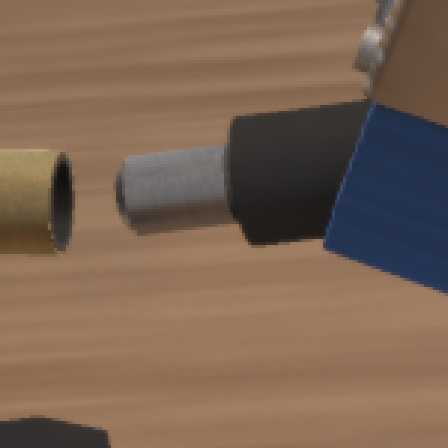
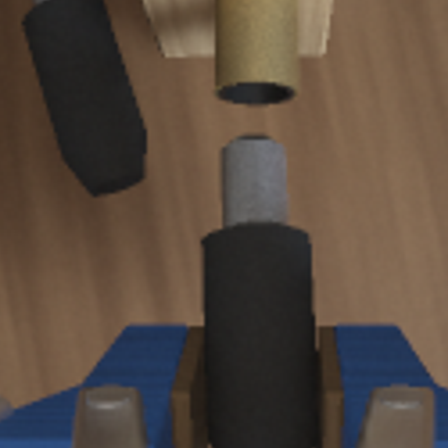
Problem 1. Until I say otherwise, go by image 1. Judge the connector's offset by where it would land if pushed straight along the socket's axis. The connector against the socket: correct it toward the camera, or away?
away

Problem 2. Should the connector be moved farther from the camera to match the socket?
Yes

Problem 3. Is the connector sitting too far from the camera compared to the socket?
No

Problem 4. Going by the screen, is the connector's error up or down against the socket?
The error is up on the screen.

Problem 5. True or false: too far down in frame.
False

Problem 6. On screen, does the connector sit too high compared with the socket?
Yes

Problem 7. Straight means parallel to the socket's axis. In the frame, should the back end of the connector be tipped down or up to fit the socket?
down

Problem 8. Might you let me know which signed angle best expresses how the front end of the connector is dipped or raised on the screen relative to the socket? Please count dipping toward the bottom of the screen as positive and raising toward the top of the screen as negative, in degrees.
+8°

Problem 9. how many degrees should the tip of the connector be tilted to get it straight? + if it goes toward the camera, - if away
+2°
